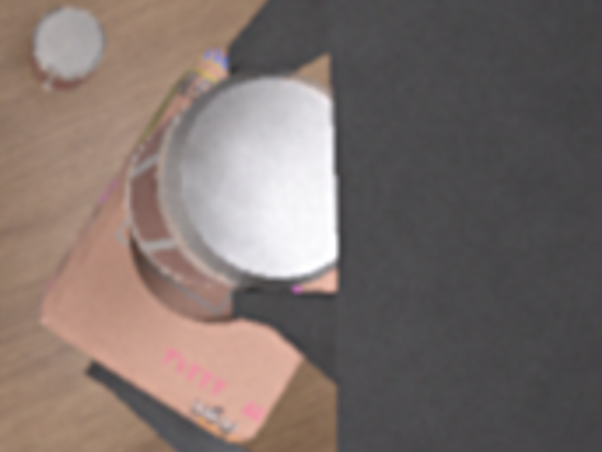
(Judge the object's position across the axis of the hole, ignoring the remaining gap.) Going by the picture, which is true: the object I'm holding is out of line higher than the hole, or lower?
higher
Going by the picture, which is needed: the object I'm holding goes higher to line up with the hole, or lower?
lower
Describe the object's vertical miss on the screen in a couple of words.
Too far up
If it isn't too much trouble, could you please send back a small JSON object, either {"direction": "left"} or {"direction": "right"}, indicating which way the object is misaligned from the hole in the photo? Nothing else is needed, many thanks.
{"direction": "left"}
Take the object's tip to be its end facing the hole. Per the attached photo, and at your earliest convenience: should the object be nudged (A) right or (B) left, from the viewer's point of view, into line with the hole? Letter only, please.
A
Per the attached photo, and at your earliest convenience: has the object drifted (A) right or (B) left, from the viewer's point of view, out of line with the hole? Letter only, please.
B
